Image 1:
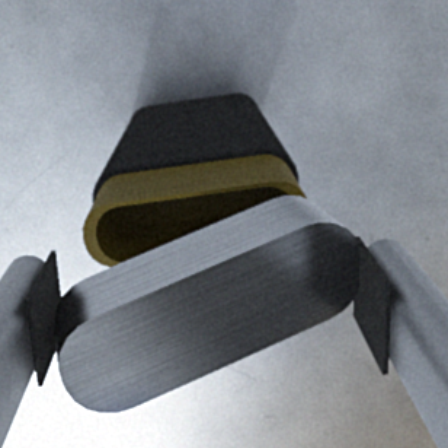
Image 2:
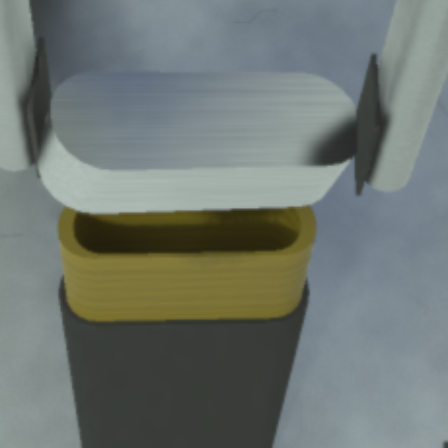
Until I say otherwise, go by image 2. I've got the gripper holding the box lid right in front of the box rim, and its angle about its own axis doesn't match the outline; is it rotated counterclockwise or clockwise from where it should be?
It's rotated 10° counterclockwise from where it should be.
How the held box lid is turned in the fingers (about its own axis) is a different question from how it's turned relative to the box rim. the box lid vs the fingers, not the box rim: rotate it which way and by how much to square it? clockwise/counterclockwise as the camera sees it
clockwise, 15°
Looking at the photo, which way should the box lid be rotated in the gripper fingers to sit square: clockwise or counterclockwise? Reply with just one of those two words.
clockwise
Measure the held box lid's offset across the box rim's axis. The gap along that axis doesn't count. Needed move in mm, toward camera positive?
-3 mm
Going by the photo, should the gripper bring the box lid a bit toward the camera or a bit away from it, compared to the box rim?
A bit away from the camera, 3 mm.
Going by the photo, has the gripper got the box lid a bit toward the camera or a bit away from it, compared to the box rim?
A bit toward the camera, 3 mm.
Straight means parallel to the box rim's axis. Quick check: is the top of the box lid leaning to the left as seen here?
No.
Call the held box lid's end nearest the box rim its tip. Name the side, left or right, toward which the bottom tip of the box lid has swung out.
left
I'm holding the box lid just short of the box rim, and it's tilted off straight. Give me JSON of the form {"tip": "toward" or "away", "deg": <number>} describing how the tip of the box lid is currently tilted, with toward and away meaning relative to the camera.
{"tip": "away", "deg": 4}
